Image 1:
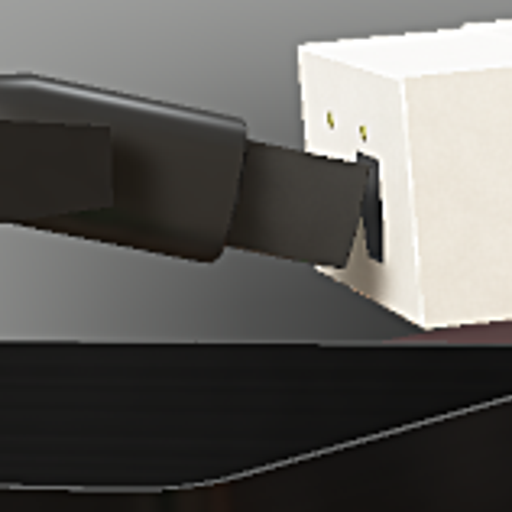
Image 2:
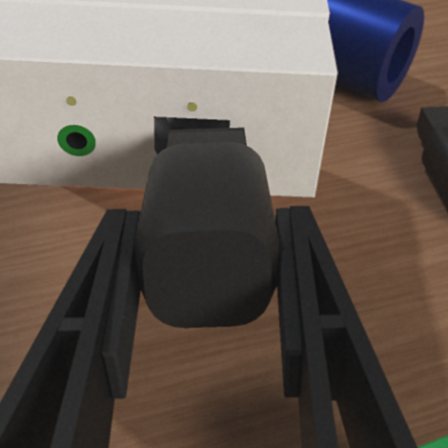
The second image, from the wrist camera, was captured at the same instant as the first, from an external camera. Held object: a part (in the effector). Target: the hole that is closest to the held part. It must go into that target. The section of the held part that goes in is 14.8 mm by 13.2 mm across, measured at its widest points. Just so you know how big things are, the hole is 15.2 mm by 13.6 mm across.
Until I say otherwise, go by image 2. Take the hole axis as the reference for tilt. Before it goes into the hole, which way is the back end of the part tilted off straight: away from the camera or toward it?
The back end is tilted 18° toward the camera.

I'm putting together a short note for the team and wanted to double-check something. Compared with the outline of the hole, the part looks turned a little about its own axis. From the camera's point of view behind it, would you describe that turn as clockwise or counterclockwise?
Counterclockwise

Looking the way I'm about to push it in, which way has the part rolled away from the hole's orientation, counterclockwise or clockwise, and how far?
Counterclockwise, 4°.

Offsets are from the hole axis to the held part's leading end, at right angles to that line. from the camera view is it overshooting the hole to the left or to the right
to the right

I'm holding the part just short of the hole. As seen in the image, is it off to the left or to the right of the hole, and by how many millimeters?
To the right, 4 mm

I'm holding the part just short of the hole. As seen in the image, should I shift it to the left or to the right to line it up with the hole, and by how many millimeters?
To the left, 4 mm
